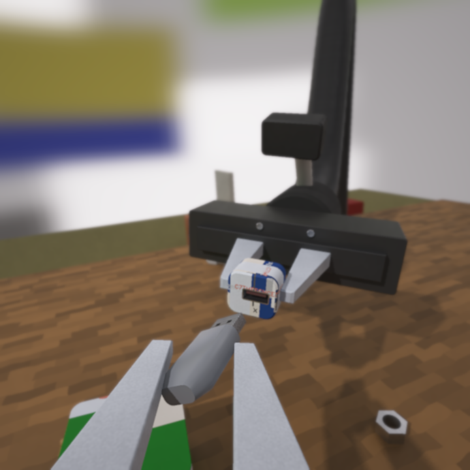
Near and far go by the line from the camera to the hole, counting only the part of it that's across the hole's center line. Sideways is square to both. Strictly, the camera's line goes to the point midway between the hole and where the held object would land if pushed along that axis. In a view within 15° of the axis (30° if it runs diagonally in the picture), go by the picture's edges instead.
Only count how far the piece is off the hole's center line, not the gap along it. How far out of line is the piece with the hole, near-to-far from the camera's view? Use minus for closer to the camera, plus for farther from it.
-1 mm

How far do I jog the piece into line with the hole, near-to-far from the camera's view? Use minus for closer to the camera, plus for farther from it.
+1 mm

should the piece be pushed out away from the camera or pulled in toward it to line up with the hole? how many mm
pushed out away from the camera, 1 mm

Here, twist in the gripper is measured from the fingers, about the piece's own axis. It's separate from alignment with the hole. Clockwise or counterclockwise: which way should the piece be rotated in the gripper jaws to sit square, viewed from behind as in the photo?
Clockwise

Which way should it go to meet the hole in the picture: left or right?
Right

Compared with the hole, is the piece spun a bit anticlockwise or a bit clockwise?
anticlockwise
